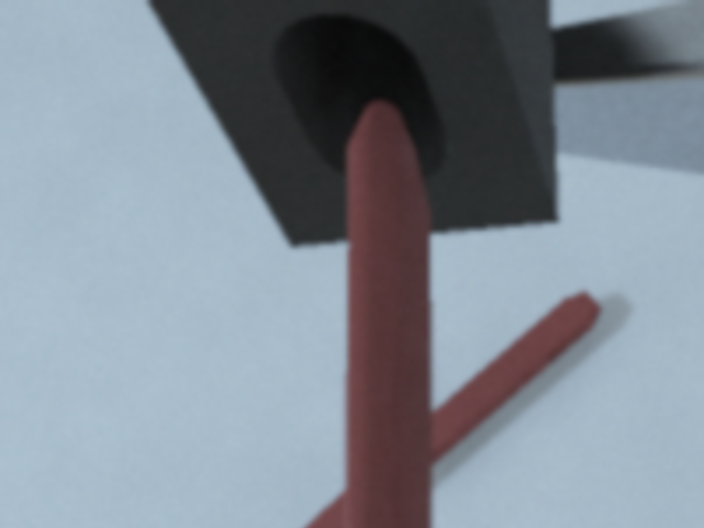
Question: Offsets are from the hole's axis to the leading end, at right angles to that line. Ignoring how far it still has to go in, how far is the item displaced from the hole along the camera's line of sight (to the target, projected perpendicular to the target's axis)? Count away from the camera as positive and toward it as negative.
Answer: -0.8 mm

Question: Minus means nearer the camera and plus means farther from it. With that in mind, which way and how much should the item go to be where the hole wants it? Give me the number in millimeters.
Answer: +0.8 mm

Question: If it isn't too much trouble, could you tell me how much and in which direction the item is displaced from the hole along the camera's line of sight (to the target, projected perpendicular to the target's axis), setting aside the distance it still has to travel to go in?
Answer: 0.8 mm toward the camera

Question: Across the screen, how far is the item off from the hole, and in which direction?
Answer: 1.7 mm to the right
